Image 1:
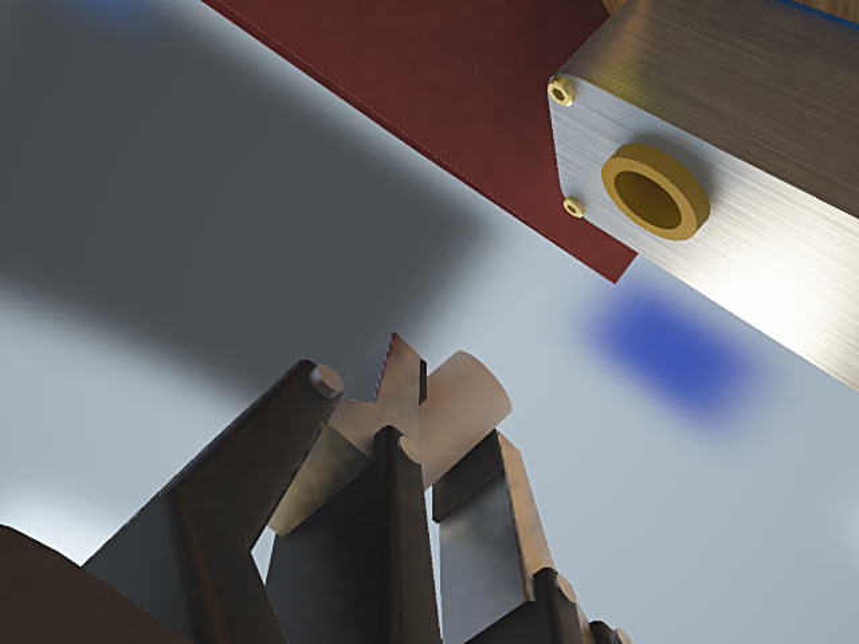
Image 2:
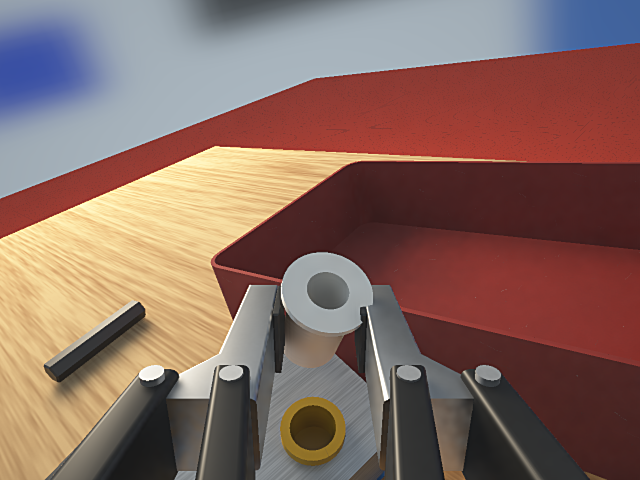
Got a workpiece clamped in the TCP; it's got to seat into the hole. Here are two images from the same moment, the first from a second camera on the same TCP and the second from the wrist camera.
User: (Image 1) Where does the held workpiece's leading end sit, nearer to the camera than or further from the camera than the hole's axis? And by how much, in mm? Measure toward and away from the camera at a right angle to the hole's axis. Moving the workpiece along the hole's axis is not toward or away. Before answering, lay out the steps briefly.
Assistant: Image 1: tip at (482, 382), hole at (646, 200)
Image 2: tip at (308, 340), hole at (312, 426)
Let g be the gap along the axis, d the offset away from image 1's camera, and s the offset to the right in image 1
s ≈ 0.4 mm
In image 1 it looks 50.1 mm out along the axis: 0.9 g + 0.45 d = 50.1
In image 2 it looks 24.8 mm out along the axis: 0.44 g + 0.84 d - 0.32 s = 24.8
Solving: g = 55.3 mm, d = 0.7 mm
So: further, 0.7 mm
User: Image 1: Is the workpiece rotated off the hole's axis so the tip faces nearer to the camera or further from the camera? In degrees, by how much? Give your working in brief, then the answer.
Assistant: If it were straight, the workpiece would be seen about 86° from end-on
It's seen about 72° from end-on
Its rear end leans 86 - 72 = 14° nearer to the camera, so its tip points further from the camera
So: further, 14 degrees
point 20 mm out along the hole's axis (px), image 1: (588, 264)
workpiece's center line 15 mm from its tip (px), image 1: (432, 427)
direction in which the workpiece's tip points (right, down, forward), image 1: [0.74, -0.60, 0.31]
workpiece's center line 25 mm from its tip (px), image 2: (324, 299)
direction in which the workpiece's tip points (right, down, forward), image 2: [-0.19, 0.61, 0.77]
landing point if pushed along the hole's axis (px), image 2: (311, 425)
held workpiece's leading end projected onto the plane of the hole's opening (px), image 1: (646, 203)
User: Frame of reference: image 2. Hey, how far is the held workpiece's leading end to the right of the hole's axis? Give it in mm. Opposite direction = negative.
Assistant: -0.7
